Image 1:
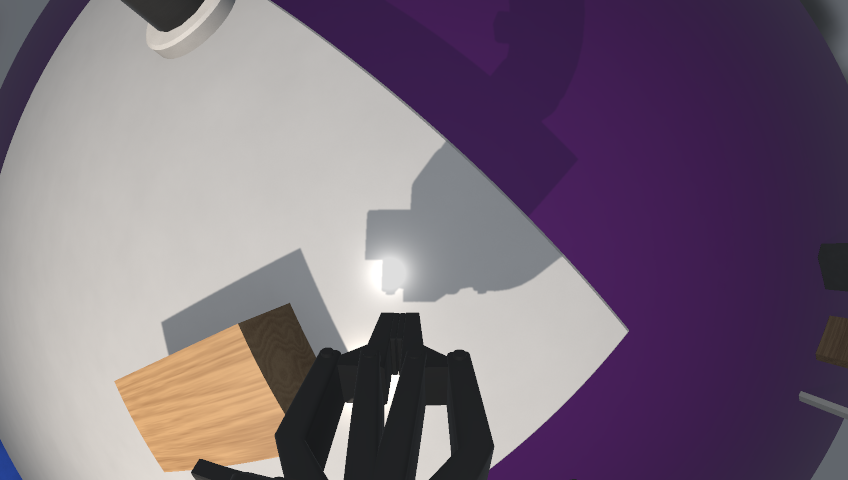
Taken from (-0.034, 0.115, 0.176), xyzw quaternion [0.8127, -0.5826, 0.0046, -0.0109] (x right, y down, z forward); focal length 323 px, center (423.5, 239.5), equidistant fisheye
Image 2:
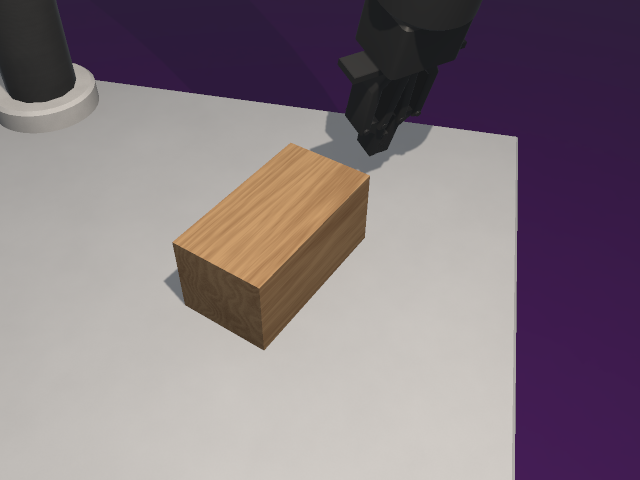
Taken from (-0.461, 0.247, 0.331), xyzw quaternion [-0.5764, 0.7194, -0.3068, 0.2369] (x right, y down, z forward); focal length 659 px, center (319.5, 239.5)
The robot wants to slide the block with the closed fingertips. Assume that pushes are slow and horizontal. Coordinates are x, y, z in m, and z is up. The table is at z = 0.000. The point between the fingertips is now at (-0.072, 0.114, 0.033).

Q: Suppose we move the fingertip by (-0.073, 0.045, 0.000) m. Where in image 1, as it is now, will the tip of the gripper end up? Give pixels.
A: (279, 419)

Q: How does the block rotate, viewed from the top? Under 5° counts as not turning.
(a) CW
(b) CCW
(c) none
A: a

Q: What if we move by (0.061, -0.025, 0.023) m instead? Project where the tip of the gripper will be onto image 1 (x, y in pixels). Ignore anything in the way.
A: (510, 214)

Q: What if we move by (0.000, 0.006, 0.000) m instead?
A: (388, 325)
